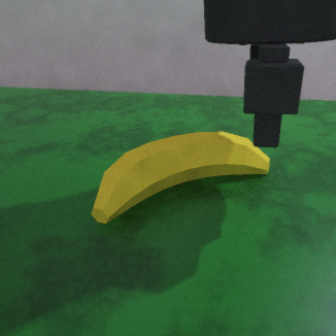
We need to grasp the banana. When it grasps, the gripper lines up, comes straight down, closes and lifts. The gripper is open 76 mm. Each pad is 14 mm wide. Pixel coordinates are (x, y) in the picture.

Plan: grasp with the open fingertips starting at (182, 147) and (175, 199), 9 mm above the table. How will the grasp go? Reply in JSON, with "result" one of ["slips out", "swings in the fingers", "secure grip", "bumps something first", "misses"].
{"result": "secure grip"}
